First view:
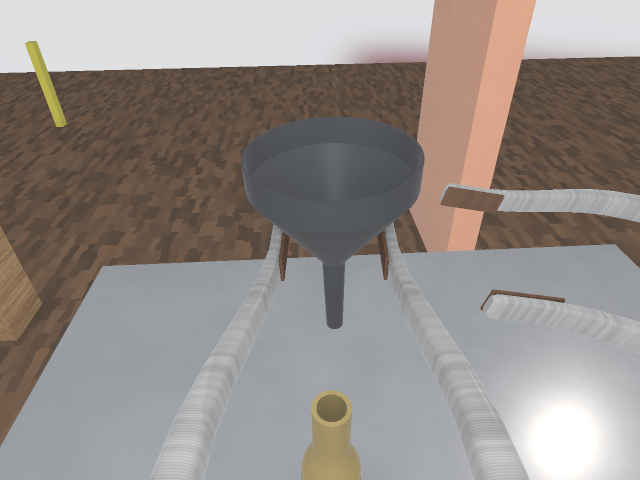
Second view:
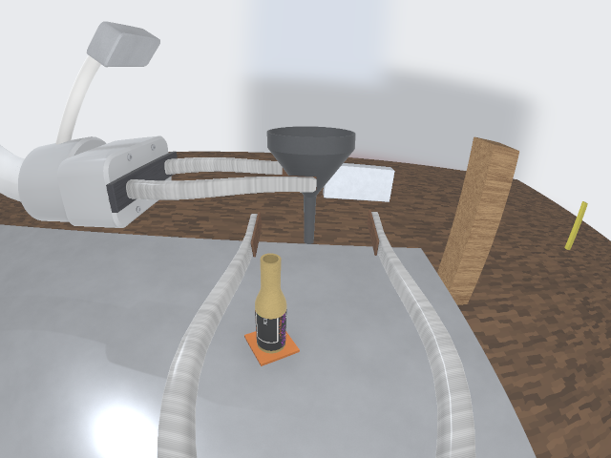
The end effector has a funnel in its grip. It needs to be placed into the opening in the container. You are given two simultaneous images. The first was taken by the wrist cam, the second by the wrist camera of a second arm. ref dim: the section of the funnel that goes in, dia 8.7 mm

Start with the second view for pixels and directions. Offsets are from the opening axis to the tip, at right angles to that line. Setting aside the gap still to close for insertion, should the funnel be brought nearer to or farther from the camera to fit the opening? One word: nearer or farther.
farther

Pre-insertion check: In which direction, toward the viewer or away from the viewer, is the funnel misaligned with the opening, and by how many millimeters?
Toward the viewer, 3.4 mm

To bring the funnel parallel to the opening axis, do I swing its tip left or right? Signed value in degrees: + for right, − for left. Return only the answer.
-3

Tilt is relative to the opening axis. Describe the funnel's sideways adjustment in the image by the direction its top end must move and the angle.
Right, 3°

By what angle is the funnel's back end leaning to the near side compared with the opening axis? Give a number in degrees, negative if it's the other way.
-1

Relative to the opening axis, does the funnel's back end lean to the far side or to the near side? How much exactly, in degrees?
Far side, 1°

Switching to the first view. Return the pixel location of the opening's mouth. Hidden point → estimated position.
(331, 407)

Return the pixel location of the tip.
(334, 322)

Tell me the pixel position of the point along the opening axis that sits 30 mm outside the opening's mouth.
(332, 359)

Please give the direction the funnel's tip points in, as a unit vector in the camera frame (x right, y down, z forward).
[0.03, 0.78, 0.62]

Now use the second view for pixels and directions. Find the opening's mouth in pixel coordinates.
(270, 258)

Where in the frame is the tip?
(308, 241)

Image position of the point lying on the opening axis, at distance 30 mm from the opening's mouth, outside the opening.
(271, 224)

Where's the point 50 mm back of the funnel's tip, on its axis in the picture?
(310, 176)

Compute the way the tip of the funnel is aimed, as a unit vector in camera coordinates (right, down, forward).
[-0.02, 0.90, 0.44]

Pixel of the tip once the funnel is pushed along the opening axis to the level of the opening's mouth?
(307, 263)

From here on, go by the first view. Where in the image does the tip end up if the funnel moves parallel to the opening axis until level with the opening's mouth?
(334, 351)
